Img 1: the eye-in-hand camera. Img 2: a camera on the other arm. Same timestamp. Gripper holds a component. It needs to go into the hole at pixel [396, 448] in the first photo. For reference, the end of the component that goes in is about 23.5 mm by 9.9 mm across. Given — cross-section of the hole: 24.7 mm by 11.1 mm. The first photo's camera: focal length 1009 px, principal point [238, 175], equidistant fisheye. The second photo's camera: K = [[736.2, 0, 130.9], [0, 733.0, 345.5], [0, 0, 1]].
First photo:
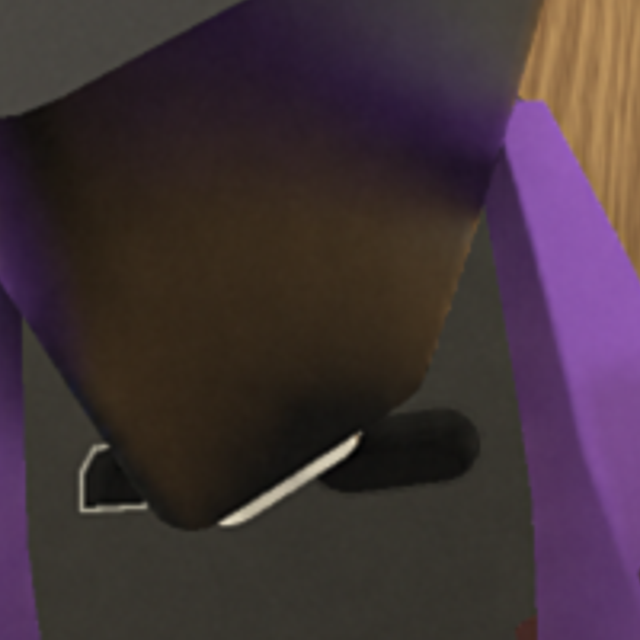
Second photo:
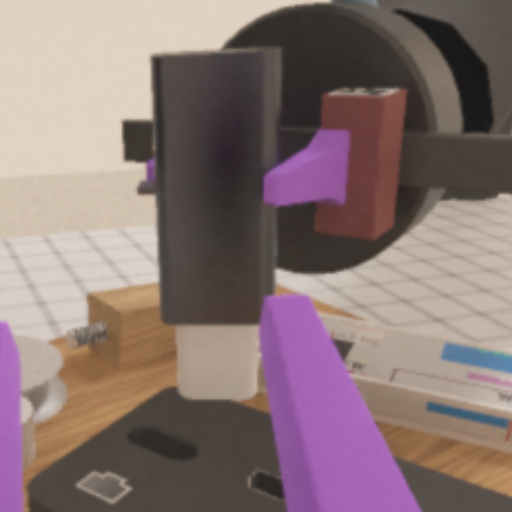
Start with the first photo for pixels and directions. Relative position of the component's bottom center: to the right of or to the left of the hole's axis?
left
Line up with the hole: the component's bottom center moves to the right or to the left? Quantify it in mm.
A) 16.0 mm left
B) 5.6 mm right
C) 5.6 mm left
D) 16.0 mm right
D
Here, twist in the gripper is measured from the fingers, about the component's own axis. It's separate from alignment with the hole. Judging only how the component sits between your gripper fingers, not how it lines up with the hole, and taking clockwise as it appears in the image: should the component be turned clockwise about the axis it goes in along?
Yes
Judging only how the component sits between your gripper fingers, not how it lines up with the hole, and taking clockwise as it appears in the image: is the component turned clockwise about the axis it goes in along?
No
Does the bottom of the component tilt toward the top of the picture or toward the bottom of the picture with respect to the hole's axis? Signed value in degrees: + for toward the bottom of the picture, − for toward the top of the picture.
1
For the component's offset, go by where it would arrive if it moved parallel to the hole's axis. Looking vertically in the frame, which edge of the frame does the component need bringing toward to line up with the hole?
The top edge
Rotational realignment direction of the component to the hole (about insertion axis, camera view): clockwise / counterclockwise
clockwise
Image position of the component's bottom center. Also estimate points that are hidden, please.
[273, 457]
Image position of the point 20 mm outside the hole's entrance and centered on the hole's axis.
[401, 411]
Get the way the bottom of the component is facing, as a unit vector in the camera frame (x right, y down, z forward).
[0.06, 0.51, 0.86]
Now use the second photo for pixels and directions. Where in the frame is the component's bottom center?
[217, 392]
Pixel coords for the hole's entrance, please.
[162, 441]
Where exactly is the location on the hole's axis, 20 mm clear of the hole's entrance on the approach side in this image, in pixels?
[163, 387]
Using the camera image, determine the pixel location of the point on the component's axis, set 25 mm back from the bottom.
[217, 315]
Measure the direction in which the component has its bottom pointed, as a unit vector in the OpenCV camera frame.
[0.05, 0.91, 0.41]
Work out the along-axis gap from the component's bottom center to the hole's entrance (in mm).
21.9
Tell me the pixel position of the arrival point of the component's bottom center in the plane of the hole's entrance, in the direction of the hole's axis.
[213, 453]
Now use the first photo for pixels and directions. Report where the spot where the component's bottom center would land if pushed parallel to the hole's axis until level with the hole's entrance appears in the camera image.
[286, 491]
